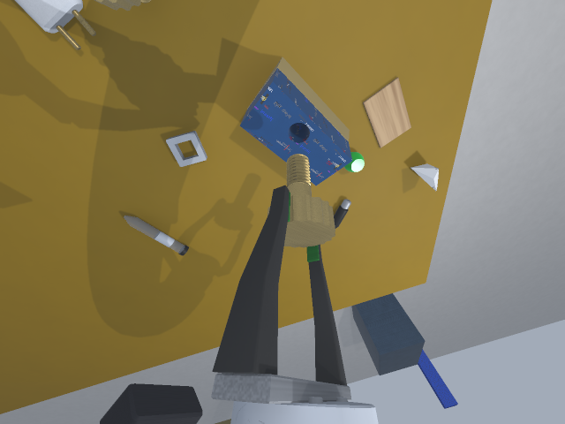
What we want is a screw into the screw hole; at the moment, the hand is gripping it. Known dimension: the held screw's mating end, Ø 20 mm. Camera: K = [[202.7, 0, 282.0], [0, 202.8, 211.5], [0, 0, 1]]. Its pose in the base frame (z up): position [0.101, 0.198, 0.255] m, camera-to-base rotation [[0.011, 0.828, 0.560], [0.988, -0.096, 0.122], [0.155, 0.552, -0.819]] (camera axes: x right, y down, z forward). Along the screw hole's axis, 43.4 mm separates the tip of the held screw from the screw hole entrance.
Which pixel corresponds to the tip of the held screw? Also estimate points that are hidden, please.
(297, 161)
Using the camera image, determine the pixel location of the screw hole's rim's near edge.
(299, 122)
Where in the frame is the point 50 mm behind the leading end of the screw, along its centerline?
(299, 211)
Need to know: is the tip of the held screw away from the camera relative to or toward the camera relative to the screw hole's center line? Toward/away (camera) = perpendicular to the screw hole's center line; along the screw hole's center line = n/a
Away
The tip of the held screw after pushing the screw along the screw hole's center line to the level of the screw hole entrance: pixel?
(299, 135)
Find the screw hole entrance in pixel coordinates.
(298, 133)
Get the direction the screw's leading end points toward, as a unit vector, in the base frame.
[-0.44, 0.16, -0.88]
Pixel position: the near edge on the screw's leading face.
(298, 153)
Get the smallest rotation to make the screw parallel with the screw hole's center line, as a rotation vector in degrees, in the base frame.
[4, -10, -4]
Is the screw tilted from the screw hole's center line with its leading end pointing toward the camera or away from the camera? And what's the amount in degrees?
Toward, 10°
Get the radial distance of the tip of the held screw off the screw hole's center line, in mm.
2 mm
